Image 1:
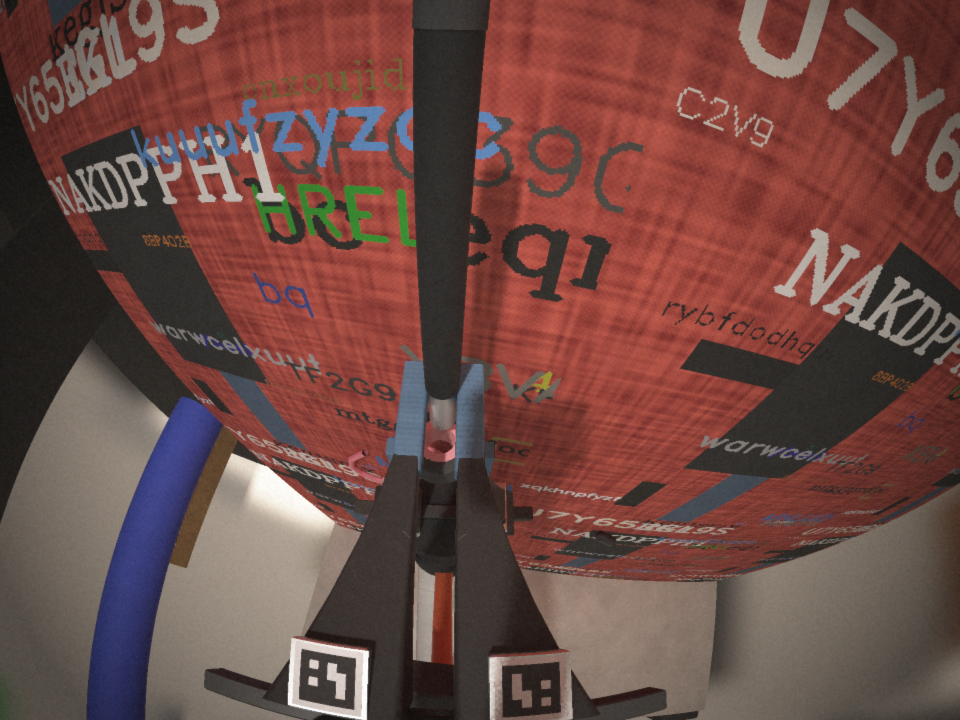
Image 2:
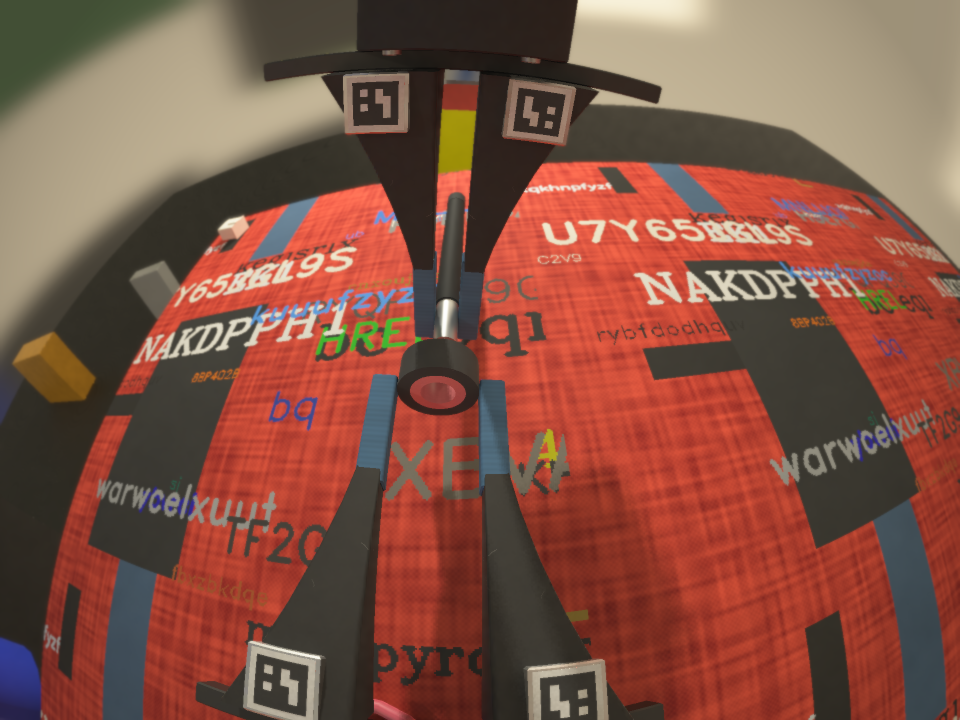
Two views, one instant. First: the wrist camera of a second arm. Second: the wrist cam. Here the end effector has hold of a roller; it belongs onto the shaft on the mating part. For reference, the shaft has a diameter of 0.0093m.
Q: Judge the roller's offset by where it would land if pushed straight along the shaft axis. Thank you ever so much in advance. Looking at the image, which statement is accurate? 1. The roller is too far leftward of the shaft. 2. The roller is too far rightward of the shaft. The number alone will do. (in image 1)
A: 1
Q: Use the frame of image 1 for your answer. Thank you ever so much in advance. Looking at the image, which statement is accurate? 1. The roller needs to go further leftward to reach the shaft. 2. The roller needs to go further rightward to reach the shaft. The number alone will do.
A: 2
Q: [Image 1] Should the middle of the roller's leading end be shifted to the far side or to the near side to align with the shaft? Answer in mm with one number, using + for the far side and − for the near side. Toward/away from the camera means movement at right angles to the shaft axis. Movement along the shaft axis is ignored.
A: +2.9
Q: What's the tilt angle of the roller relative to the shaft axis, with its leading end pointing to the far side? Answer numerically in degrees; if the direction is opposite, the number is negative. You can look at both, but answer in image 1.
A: 0.0
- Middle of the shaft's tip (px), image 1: (442, 418)
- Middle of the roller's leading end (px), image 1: (439, 439)
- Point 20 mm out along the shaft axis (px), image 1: (443, 442)
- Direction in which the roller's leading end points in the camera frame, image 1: [0.07, -0.60, -0.80]
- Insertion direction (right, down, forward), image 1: [0.07, -0.60, -0.80]
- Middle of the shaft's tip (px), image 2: (444, 345)
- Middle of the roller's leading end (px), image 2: (440, 363)
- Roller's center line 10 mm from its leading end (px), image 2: (438, 386)
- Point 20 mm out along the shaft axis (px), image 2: (441, 388)
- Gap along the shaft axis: 11.6 mm
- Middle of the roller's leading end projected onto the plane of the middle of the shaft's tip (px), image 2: (441, 339)
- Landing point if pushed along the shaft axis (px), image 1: (439, 425)
